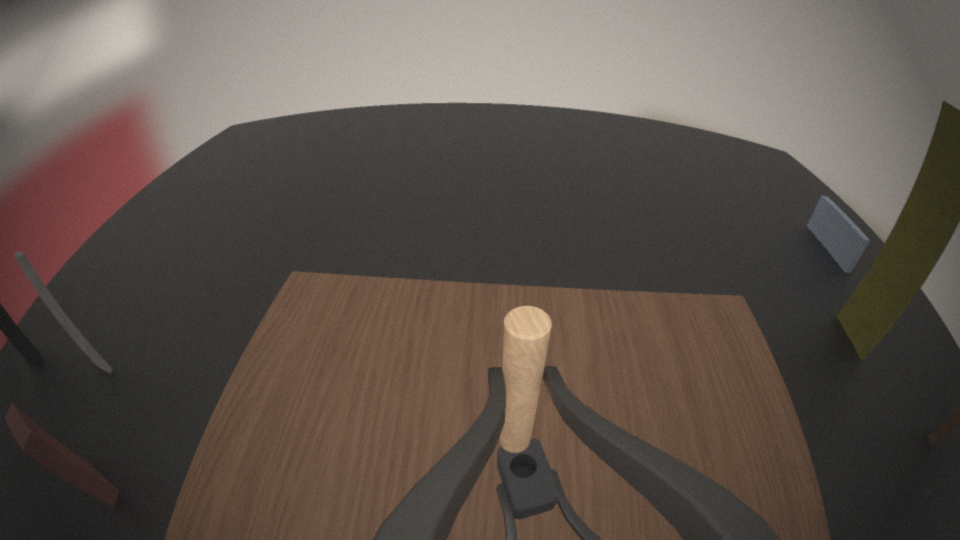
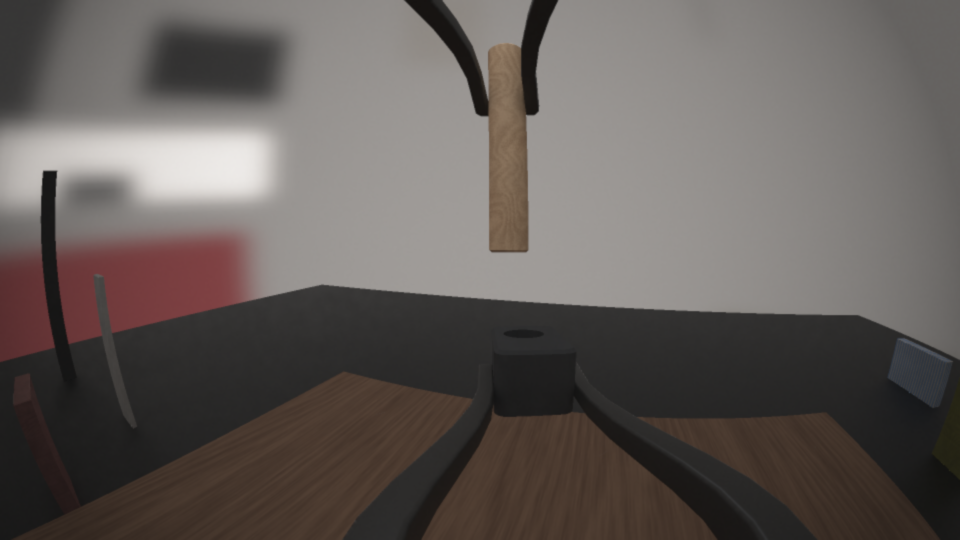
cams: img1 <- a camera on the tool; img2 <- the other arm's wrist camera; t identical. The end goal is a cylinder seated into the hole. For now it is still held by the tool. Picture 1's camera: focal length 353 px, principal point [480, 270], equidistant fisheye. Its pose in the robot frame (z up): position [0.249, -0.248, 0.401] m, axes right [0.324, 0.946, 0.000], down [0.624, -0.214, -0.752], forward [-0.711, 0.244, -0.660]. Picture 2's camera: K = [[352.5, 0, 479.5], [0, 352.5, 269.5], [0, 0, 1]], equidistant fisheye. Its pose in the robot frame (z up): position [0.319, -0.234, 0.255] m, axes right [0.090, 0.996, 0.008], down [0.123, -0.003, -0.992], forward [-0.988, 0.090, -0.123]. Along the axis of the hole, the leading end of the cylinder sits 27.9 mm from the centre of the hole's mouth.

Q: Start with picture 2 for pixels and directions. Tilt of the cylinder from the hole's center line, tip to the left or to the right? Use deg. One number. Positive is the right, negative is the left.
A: 0
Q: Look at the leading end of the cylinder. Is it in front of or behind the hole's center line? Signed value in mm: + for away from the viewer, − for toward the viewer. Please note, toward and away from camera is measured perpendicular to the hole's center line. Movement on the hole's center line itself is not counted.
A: 2.9
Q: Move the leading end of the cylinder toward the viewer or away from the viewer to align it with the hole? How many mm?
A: 2.9 mm toward
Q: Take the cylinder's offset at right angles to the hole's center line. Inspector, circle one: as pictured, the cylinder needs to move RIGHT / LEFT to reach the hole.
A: Right
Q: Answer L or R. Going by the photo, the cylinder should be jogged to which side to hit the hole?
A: R
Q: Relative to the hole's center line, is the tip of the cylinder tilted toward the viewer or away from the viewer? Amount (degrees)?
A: 1° away
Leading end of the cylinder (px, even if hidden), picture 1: [514, 440]
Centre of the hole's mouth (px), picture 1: [523, 465]
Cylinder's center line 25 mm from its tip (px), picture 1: [518, 414]
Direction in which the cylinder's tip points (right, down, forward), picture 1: [0.03, 0.80, 0.60]
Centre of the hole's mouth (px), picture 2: [523, 333]
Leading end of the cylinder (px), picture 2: [508, 252]
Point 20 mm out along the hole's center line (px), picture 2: [524, 275]
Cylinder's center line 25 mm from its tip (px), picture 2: [508, 181]
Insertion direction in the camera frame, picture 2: [0.00, 1.00, 0.03]
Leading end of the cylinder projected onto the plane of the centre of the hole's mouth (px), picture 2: [508, 331]
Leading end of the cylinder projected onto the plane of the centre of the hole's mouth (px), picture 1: [512, 462]
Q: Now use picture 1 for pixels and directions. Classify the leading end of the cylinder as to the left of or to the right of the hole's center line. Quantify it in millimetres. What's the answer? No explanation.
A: 6.1 mm left
